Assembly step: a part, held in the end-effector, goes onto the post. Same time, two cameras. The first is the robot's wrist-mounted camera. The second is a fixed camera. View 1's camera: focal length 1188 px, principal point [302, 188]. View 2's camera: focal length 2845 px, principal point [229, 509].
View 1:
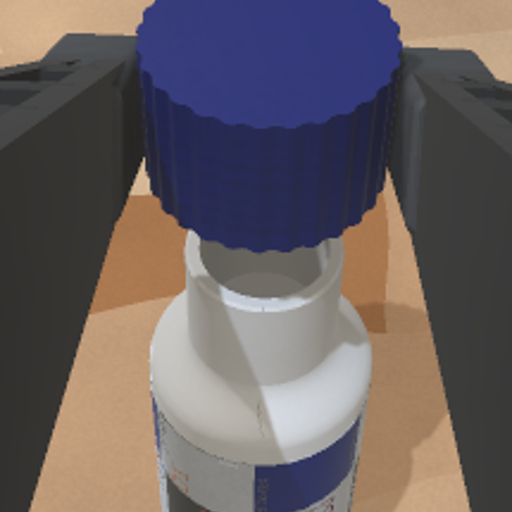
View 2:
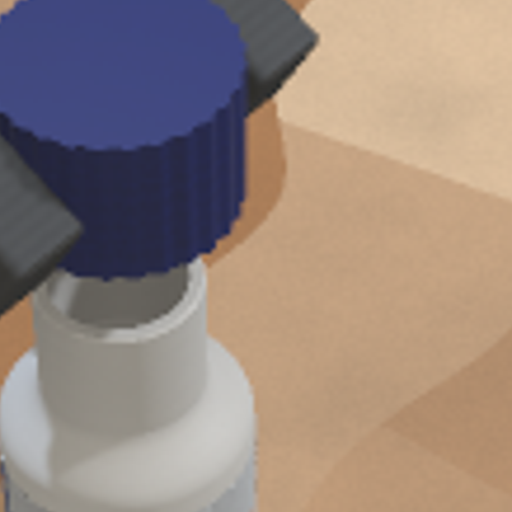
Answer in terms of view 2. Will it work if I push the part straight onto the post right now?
Not yet. Move the part 0.7 mm left. Then slide it straight on.
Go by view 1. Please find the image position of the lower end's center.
[266, 161]
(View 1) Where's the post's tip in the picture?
[264, 246]
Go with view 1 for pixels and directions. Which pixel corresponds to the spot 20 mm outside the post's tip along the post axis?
[269, 119]
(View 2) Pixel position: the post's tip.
[117, 277]
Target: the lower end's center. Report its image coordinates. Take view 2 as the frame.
[119, 189]
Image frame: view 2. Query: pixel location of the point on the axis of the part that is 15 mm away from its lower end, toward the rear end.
[113, 75]
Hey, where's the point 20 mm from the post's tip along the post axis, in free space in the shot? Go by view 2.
[108, 134]
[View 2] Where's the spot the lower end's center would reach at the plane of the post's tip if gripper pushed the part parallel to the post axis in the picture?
[124, 280]
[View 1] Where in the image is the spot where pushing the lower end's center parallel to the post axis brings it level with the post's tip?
[264, 240]
